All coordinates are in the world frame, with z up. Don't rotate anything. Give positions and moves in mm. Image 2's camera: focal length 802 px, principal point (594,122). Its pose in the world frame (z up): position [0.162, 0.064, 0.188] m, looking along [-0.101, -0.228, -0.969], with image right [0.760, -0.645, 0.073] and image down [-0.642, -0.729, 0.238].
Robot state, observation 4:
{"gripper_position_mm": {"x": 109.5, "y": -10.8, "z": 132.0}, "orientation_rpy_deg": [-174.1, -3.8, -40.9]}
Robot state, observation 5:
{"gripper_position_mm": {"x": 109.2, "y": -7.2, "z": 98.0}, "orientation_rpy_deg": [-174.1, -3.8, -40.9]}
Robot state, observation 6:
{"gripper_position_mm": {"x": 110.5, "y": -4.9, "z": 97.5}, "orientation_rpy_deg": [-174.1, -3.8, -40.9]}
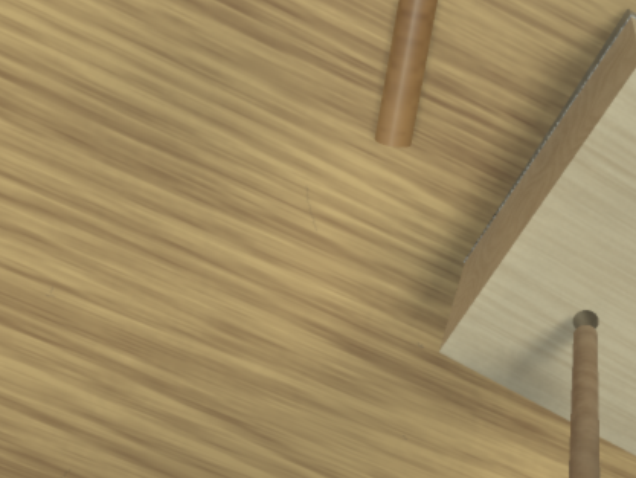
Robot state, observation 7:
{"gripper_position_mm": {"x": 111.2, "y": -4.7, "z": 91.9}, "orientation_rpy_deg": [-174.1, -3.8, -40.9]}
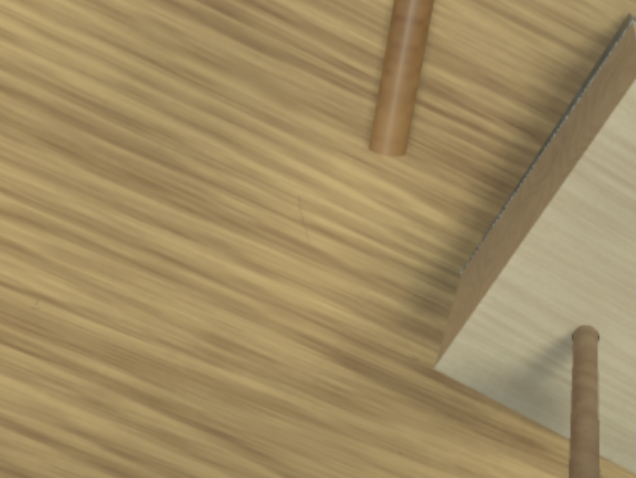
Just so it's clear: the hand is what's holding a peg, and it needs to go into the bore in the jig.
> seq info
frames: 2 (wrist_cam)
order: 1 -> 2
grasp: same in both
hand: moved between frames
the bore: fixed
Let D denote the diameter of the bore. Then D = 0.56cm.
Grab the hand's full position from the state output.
{"x": 111.2, "y": -4.7, "z": 91.9}
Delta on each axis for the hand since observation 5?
{"x": 2.0, "y": 2.5, "z": -6.1}
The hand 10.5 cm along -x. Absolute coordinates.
{"x": 6.2, "y": -4.7, "z": 91.9}
